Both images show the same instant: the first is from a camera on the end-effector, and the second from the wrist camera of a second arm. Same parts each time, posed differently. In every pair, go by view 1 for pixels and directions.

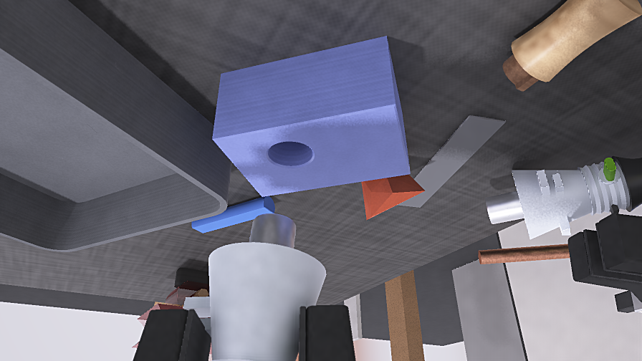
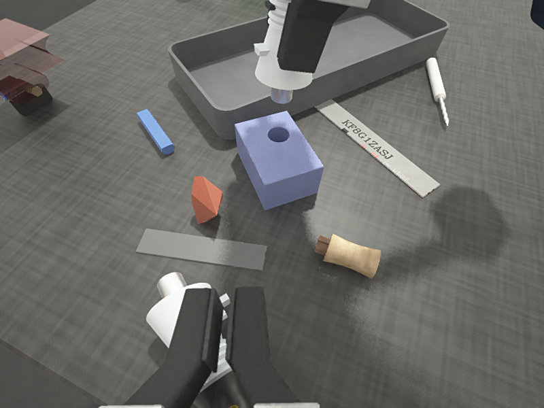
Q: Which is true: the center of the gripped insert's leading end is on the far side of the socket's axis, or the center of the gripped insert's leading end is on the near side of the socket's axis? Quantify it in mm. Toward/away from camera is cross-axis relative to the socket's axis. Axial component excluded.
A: Near side, 1 mm
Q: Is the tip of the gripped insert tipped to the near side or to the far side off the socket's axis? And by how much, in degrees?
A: Far side, 4°
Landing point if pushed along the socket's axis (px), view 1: (277,153)

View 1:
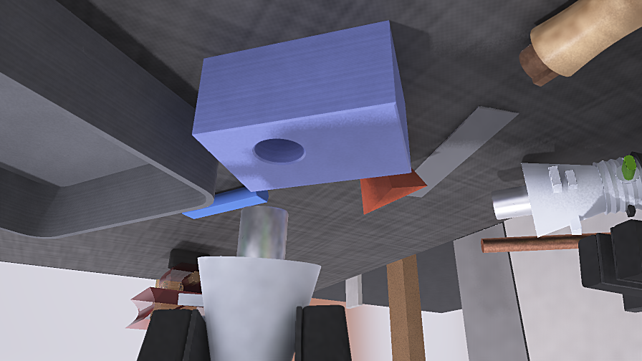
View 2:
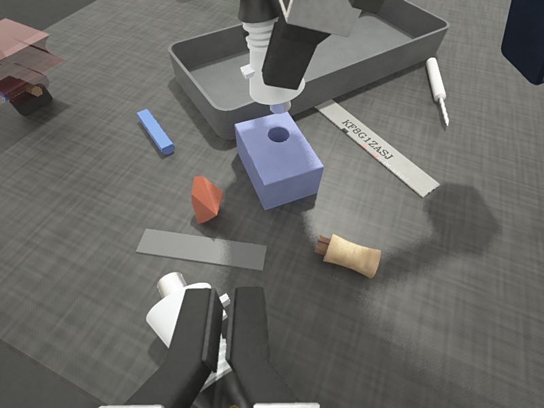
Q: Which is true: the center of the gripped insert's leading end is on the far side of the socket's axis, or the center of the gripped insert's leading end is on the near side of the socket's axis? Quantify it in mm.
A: 0 mm
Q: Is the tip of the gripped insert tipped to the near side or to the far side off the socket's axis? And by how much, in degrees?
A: Near side, 11°
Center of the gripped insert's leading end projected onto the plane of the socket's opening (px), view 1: (269,151)

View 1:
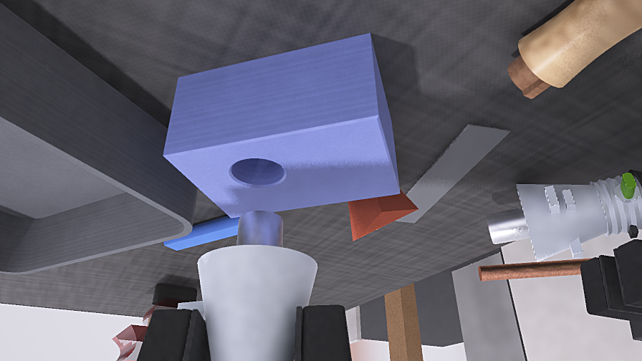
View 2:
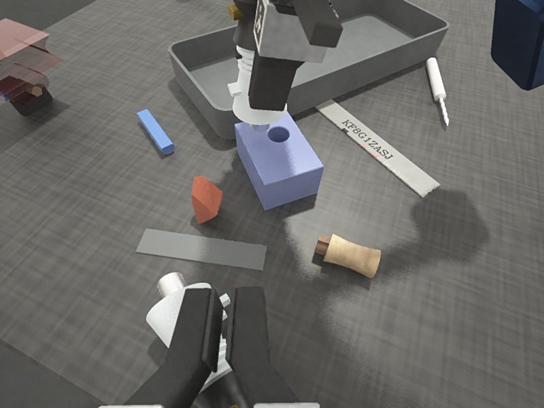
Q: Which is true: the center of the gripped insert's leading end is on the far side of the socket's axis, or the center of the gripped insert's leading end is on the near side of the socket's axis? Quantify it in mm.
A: Far side, 11 mm
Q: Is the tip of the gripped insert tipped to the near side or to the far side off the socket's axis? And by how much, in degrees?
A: 0°
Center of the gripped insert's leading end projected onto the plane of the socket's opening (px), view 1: (262,194)

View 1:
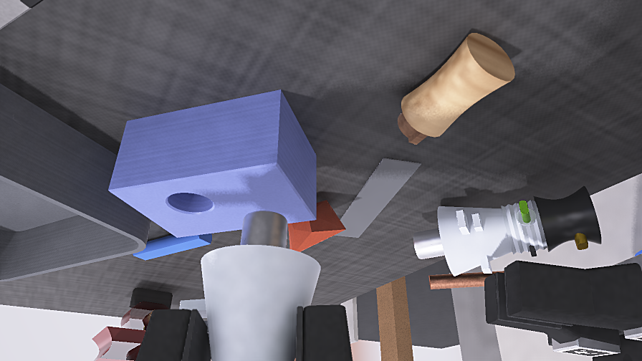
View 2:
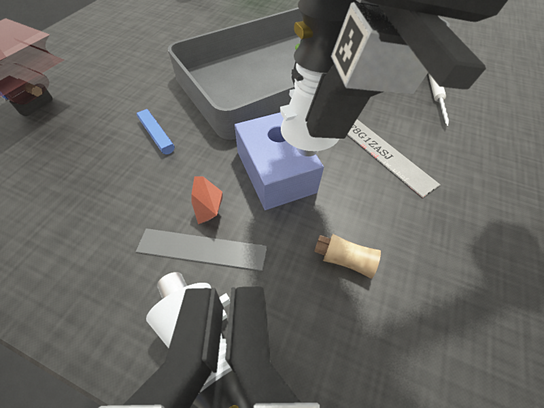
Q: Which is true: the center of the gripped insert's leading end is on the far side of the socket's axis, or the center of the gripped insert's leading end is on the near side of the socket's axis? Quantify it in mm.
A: Near side, 18 mm
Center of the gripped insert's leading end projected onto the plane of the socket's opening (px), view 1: (268,183)
